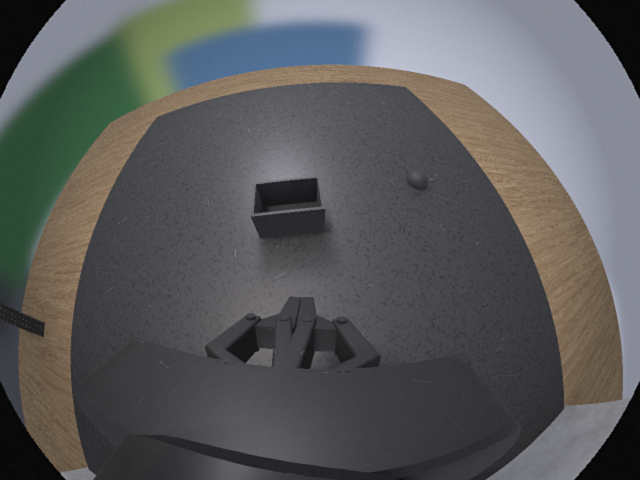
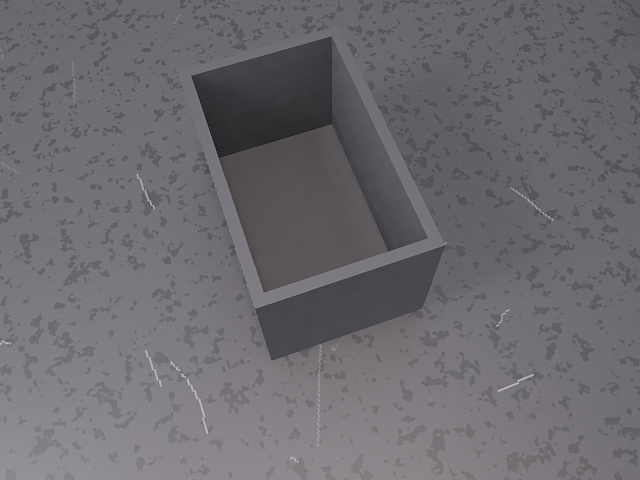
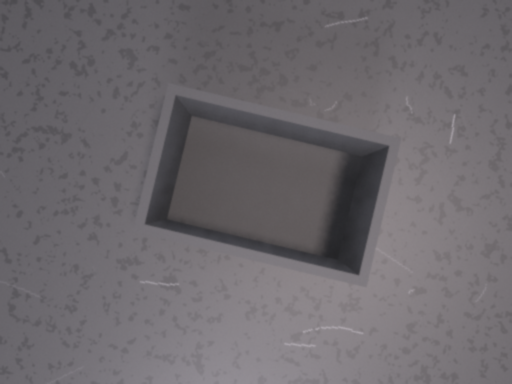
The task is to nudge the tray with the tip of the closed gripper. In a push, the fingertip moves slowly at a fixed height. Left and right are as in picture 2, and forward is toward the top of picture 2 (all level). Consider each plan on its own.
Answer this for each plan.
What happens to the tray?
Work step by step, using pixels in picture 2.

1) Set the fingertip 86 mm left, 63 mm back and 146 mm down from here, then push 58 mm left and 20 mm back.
Center of mass: [305, 200]
Path: [480, 210] to [339, 256]
Looking along the push, its line passes 18 mm left of the center of mass.
Pushing on the left turns it clockwise.
Answer: It slides, and turns clockwise by about 20° (seen from above).

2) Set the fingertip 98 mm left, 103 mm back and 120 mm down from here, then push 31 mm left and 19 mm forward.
Center of mass: [305, 200]
Path: [471, 275] to [379, 227]
Looking along the push, its line passes 1 mm right of the center of mass.
The fingertip meets that side 51° from head-on, so it slides along it, and the force ends up left of the center of mass.
That turns it clockwise.
Answer: It slides, and turns clockwise by about 10° (seen from above).

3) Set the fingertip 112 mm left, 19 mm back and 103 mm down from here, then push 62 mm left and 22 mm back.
Center of mass: [305, 200]
Path: [421, 55] to [256, 103]
Looking along the push, its line passes 32 mm right of the center of mass.
Pushing on the right turns it counterclockwise.
Answer: It slides, and turns counterclockwise by about 35° (seen from above).

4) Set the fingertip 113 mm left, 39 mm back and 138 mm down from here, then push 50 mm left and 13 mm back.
Center of mass: [305, 200]
Path: [411, 151] to [292, 178]
Looking along the push, its line passes 18 mm right of the center of mass.
Pushing on the right turns it counterclockwise.
Answer: It slides, and turns counterclockwise by about 25° (seen from above).

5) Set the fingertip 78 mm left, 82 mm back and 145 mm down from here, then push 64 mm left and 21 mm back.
Center of mass: [305, 200]
Path: [505, 250] to [345, 300]
Looking along the push, its line passes 37 mm left of the center of mass.
Pushing on the left turns it clockwise.
Answer: It slides, and turns clockwise by about 25° (seen from above).
